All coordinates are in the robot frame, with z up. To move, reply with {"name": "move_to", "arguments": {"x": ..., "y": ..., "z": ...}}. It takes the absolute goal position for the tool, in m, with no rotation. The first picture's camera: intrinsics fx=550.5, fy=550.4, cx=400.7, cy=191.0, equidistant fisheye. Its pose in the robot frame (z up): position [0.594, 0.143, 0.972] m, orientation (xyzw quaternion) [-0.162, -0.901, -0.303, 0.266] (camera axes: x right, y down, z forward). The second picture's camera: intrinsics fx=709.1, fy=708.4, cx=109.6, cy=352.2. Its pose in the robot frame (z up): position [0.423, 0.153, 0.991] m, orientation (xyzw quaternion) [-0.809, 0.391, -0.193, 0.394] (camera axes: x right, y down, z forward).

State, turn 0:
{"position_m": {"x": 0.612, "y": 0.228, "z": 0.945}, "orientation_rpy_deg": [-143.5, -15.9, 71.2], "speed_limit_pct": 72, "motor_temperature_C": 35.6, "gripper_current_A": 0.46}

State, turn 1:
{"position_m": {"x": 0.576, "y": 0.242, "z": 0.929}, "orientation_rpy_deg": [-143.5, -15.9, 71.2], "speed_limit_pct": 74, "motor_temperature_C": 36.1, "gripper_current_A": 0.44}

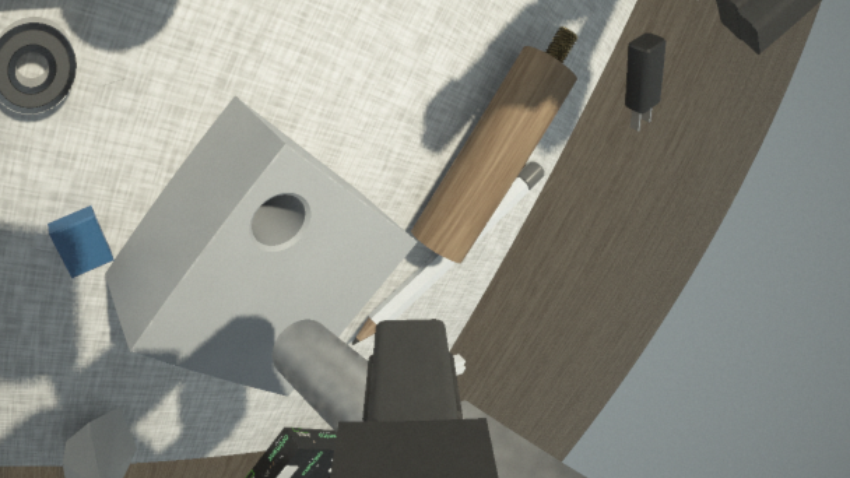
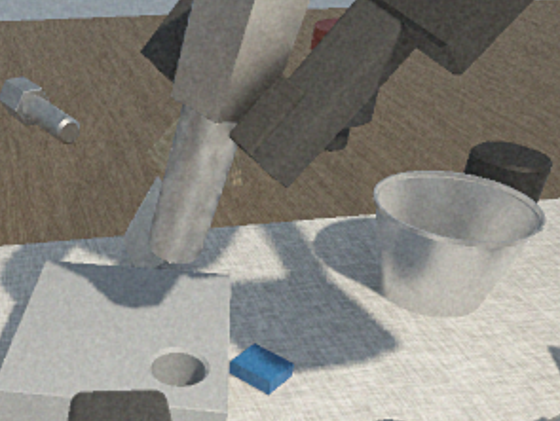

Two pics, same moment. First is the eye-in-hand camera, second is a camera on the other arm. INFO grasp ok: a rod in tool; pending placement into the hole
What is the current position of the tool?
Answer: {"x": 0.576, "y": 0.242, "z": 0.929}
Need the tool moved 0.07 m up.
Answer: {"name": "move_to", "arguments": {"x": 0.576, "y": 0.242, "z": 0.999}}
